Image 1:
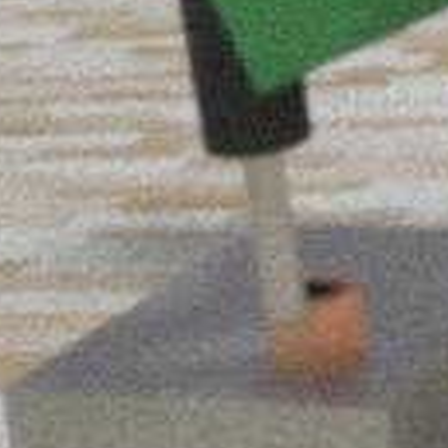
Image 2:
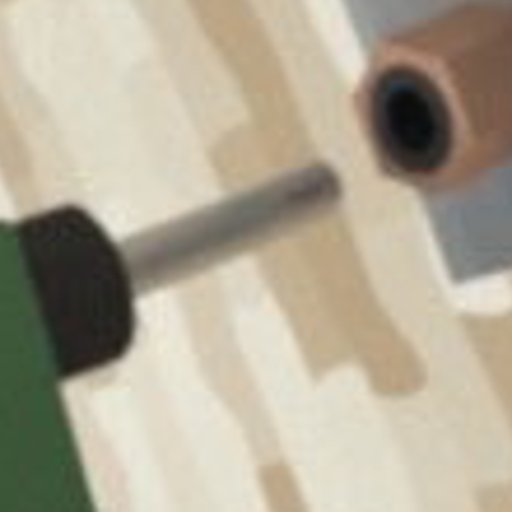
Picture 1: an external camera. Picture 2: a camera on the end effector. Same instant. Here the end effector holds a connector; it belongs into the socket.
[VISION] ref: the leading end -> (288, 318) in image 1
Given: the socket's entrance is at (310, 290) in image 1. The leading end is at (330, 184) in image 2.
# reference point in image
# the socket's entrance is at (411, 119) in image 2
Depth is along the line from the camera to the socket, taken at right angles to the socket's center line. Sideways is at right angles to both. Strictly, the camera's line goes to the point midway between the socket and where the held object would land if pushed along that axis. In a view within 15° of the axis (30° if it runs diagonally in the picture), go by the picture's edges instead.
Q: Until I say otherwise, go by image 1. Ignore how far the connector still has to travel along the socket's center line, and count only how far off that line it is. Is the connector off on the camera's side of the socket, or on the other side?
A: the camera's side

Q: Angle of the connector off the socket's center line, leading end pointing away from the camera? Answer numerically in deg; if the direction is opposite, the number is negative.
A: 2.6

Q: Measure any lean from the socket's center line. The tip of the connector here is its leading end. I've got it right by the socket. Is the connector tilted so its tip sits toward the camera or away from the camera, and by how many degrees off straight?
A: Tip away from the camera, 2.6°

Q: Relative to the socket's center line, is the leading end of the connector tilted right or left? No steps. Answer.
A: right

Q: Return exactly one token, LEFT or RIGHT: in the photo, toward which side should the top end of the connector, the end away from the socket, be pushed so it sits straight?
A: RIGHT

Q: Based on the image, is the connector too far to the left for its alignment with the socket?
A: Yes

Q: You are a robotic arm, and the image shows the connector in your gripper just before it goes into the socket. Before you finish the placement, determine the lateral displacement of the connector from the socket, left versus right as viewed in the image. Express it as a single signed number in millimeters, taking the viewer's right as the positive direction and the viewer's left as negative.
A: -2.4 mm
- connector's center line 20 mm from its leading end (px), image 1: (255, 121)
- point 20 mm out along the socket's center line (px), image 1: (289, 96)
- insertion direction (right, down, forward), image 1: [0.08, 0.96, 0.25]
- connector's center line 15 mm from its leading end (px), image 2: (132, 267)
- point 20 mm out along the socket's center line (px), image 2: (144, 242)
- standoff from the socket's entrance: 0.2 mm
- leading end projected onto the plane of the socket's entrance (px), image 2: (333, 183)
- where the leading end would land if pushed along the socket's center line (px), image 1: (288, 320)
